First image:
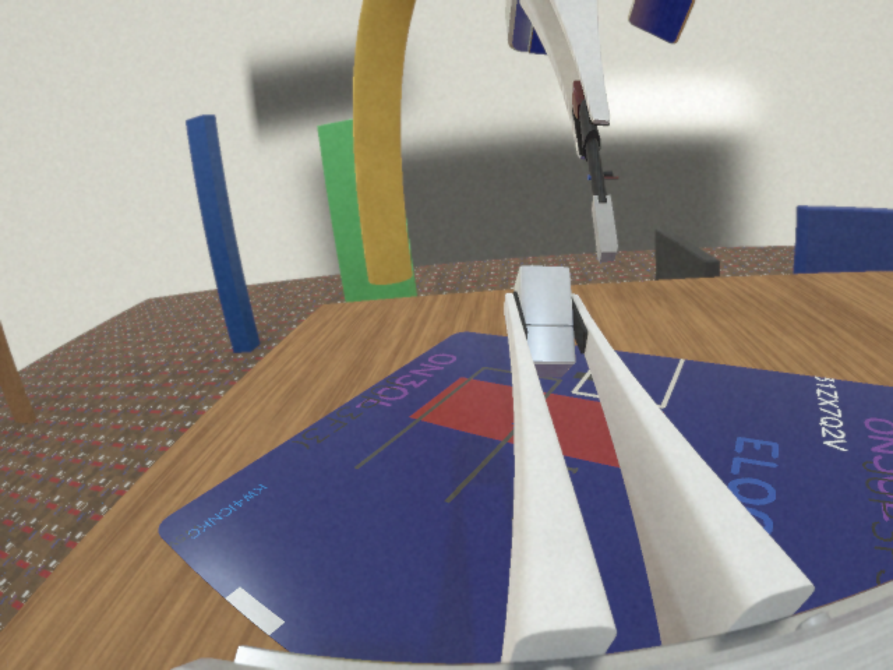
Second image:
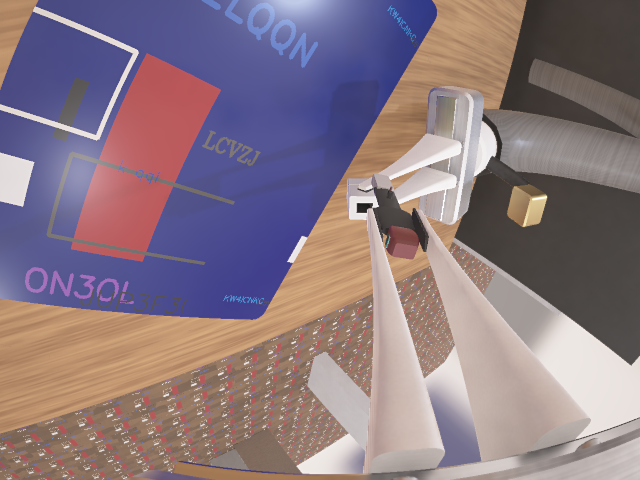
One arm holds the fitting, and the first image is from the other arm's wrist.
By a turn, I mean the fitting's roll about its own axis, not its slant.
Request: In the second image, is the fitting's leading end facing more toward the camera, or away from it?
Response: away
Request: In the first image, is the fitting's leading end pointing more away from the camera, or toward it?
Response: toward
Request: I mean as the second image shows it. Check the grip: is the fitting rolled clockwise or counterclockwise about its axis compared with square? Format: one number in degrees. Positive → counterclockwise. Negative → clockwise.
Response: -10.3
